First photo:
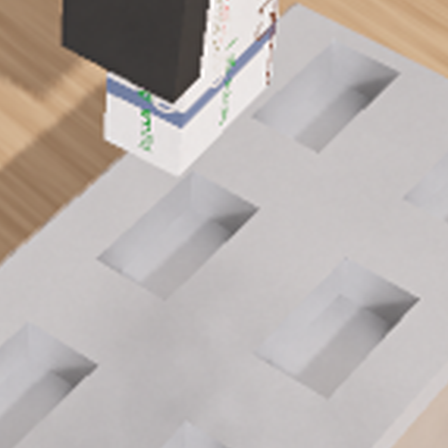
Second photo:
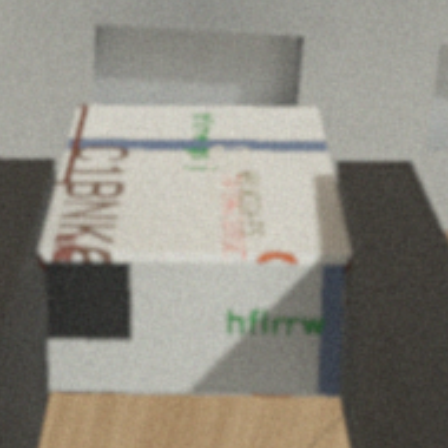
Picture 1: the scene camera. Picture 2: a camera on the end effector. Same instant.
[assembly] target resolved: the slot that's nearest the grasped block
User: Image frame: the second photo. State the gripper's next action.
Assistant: Turn the grasped block 3 deg clockwise, as seen from its rear end. Then push it straight in.
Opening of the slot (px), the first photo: [179, 233]
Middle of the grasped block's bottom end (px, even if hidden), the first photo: [188, 113]
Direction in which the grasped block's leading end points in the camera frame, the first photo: [0.00, 0.66, 0.75]
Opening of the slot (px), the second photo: [196, 84]
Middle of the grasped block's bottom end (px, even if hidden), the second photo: [197, 162]
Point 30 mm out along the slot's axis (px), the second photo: [194, 168]
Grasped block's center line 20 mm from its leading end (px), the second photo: [195, 238]
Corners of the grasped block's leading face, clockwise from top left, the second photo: [84, 108], [311, 110], [307, 215], [86, 212]
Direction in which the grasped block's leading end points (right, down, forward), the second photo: [0.05, -0.33, 0.94]
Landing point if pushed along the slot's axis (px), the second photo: [197, 82]
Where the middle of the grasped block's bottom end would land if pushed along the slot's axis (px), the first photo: [179, 234]
